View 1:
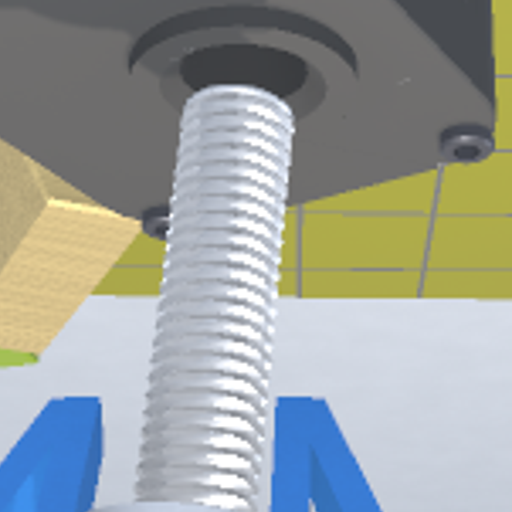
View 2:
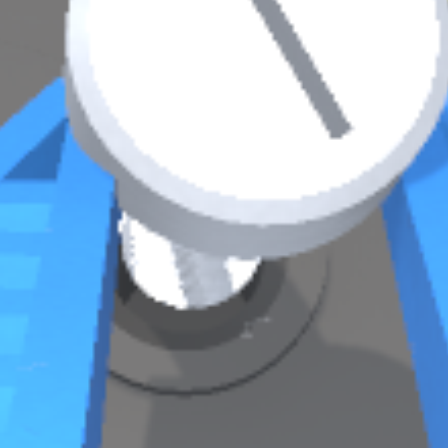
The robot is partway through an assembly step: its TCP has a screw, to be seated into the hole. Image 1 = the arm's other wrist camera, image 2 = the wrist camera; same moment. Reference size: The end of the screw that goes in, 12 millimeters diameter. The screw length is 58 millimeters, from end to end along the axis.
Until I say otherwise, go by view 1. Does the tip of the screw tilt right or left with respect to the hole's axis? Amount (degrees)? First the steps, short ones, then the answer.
Tip at (239, 113)
30 mm back along its center line: (209, 373)
If it were straight, that would be at (233, 380)
The difference has a component of 23.6 px left
At about 10.24 px/mm, that's 23.6 / 10.24 = 2.3 mm
Its back end leans asin(2.3 / 30) = 4° that way, so its tip points right
Answer: Right, 4°

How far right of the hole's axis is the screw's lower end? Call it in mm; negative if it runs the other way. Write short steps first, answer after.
Tip at (239, 113), hole at (243, 88)
Gap along the axis ≈ 3.0 mm
Pushed straight in, it lands at (239, 88)
Its miss has a component of 3.7 px left
Scale that way ≈ 9.51 px/mm
Offset = 3.7 / 9.51 = 0.4 mm
Answer: -0.4

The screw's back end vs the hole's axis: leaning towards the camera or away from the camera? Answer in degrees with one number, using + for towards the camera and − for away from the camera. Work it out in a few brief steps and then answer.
If it were straight, the screw would be seen about 60° from end-on
It's seen about 58° from end-on
Its back end leans 60 - 58 = 2° towards the camera, so its tip points away from the camera
Answer: 2

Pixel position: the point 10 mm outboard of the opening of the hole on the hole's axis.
(241, 172)

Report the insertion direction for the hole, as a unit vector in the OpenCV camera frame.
[0.00, -0.92, 0.38]

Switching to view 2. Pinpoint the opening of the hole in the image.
(185, 248)

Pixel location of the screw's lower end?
(190, 240)

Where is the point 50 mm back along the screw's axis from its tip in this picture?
(249, 69)

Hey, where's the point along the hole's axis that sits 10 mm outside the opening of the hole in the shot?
(185, 216)

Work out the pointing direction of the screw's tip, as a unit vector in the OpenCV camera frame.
[-0.09, 0.34, 0.94]

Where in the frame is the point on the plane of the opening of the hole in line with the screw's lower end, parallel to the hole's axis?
(190, 250)

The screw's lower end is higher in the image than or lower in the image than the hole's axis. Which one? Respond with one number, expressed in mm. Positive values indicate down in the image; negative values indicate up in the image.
0.1

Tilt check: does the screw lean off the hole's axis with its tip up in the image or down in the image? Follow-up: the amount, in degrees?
Up, 3°

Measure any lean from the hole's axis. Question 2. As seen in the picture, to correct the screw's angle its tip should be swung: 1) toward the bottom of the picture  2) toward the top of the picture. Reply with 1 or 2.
1
